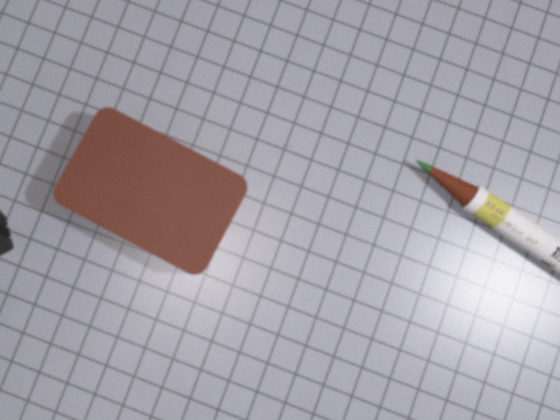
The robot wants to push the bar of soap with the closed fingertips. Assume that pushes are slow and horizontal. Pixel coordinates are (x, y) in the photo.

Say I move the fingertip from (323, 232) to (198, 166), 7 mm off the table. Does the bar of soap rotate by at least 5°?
Yes
